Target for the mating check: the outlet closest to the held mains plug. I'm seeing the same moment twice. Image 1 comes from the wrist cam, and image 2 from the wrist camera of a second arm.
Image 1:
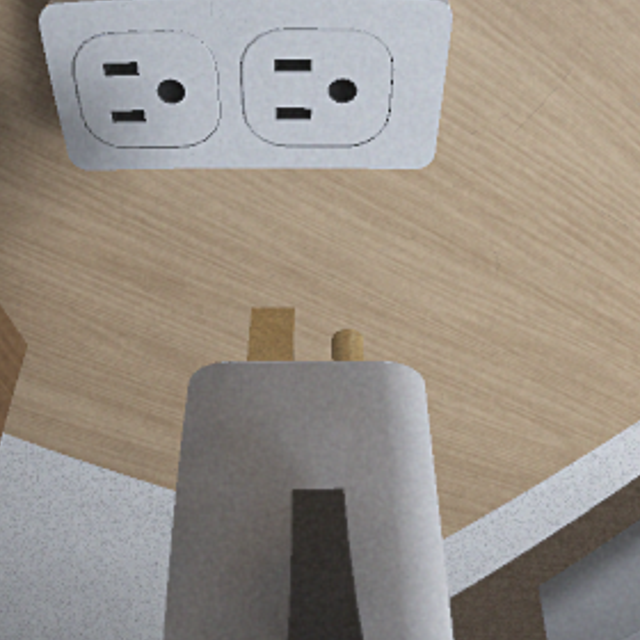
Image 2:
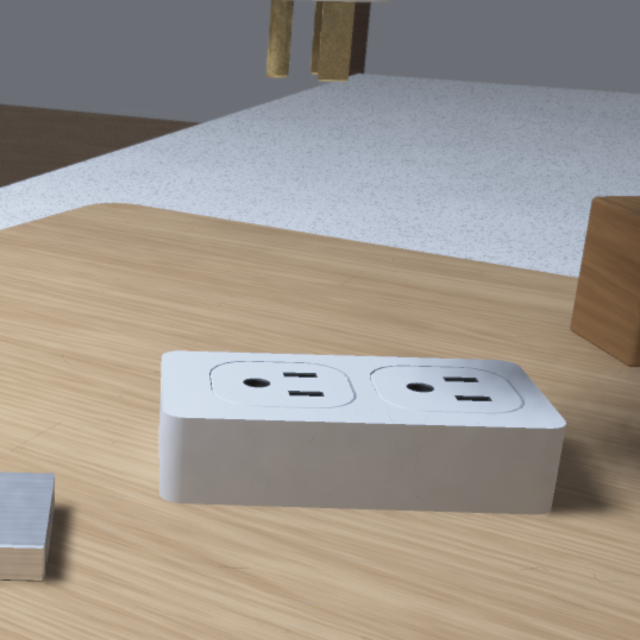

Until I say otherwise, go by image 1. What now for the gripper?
It's lined up and straight, so slide it straight in.
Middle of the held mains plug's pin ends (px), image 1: (308, 336)
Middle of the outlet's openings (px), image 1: (316, 90)
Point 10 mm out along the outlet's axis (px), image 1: (315, 114)
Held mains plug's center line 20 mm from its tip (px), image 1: (308, 449)
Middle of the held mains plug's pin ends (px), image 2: (304, 77)
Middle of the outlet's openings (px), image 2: (281, 383)
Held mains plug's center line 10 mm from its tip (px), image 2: (308, 28)
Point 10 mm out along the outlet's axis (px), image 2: (284, 343)
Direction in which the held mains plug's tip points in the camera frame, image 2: [-0.02, 0.92, 0.39]
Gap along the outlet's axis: 70.6 mm
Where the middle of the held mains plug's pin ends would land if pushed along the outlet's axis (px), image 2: (280, 383)
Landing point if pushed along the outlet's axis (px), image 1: (316, 91)
